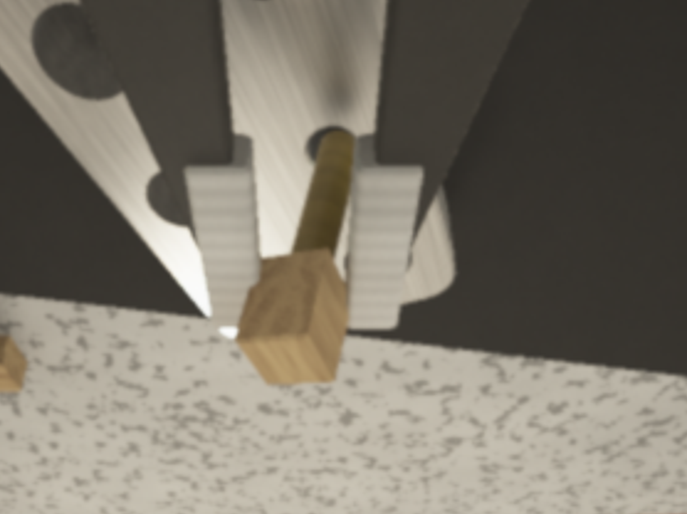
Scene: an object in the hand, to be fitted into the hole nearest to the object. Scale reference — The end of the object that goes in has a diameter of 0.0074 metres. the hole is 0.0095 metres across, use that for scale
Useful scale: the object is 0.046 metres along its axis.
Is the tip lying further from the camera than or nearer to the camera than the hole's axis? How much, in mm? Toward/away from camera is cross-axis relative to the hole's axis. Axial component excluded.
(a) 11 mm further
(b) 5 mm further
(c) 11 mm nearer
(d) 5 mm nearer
d

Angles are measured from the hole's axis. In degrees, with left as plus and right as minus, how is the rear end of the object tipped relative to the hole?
+12°

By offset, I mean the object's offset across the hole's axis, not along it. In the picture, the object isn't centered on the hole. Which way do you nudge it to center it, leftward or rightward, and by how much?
Leftward, 2 mm

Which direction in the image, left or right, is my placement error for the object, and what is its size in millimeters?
Right, 2 mm
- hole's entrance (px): [332, 150]
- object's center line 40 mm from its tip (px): [293, 328]
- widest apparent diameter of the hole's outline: 50 px
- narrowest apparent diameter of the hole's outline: 43 px
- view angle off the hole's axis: 38°
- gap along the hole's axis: 6 mm
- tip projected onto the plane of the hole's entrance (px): [339, 127]
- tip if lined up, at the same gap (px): [332, 172]
